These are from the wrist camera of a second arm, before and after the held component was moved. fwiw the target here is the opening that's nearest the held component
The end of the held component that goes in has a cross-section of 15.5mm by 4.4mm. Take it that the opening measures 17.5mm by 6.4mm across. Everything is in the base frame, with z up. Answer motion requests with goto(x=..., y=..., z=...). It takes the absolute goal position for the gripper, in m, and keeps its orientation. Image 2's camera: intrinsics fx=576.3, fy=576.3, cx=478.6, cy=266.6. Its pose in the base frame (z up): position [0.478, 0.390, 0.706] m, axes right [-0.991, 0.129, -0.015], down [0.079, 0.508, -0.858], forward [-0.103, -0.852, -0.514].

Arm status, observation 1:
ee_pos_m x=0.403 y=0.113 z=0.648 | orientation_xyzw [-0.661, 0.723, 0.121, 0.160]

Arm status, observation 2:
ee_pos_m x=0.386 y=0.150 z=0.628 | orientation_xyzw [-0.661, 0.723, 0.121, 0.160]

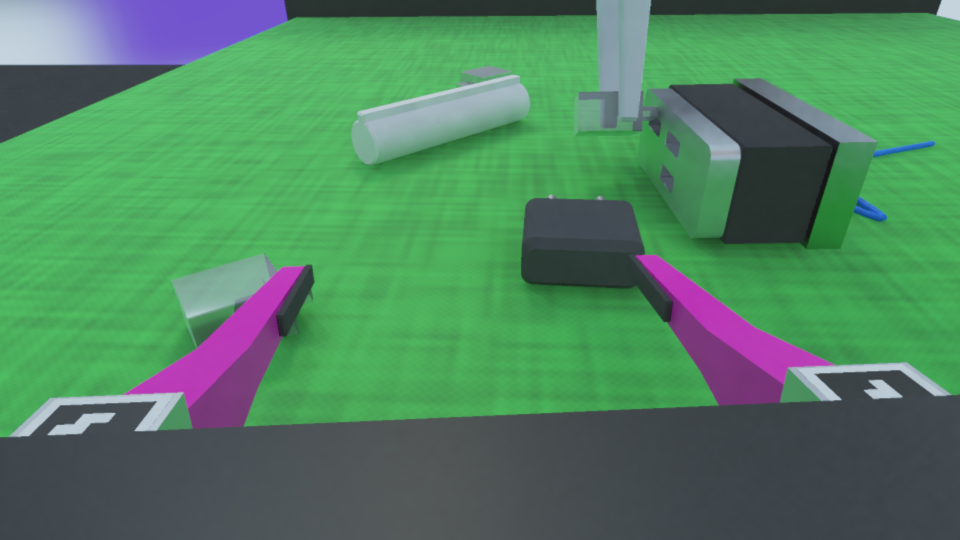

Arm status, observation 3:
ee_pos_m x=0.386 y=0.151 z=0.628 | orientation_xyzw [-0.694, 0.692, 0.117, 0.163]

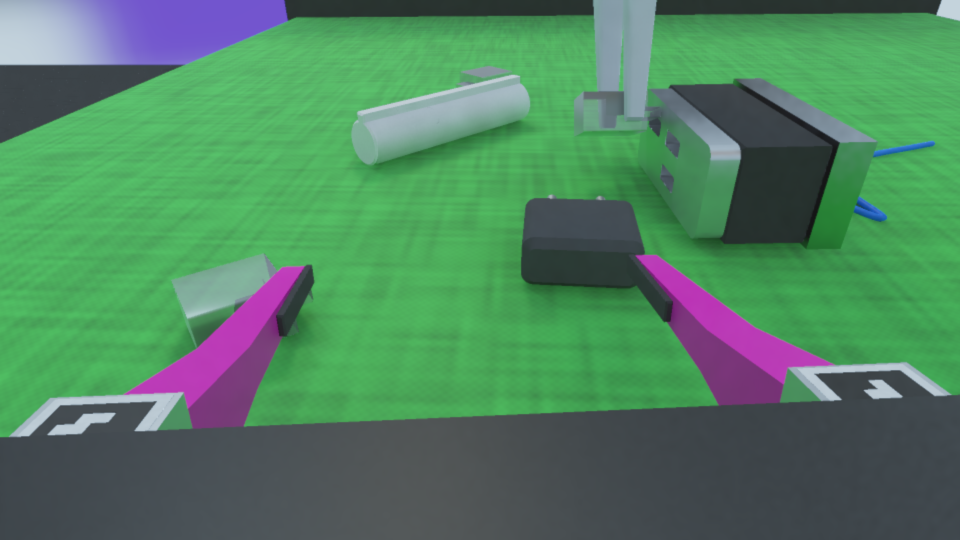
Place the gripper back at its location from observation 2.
goto(x=0.386, y=0.150, z=0.628)
